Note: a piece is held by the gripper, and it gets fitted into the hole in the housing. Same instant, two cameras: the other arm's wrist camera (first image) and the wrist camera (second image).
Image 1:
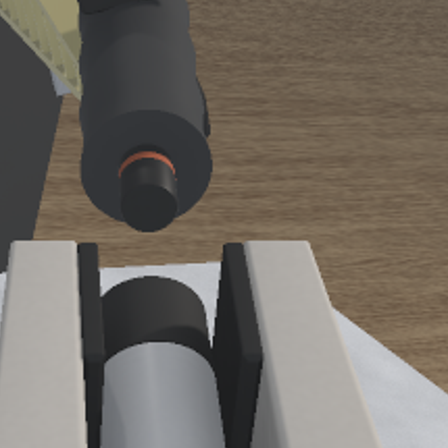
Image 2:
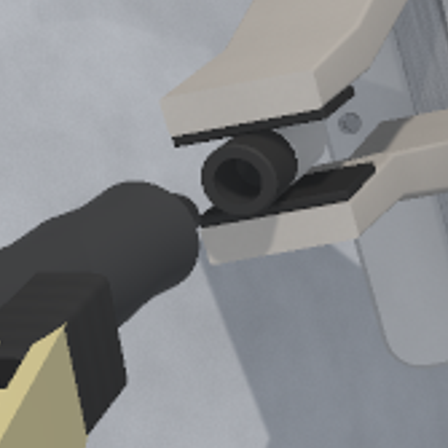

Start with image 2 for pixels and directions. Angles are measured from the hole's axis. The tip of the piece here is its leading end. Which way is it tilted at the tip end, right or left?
right
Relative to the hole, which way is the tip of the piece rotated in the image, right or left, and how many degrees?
Right, 5.6 degrees
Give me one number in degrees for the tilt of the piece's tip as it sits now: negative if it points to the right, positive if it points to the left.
-5.6°
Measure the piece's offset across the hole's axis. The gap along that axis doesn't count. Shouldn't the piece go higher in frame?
No
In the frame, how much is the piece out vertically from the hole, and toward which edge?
1 mm, toward the top edge
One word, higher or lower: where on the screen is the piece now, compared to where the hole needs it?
higher
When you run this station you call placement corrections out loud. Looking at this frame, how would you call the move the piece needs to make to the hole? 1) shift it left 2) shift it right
2
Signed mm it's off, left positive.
1 mm
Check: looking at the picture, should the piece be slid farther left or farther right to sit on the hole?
Farther right
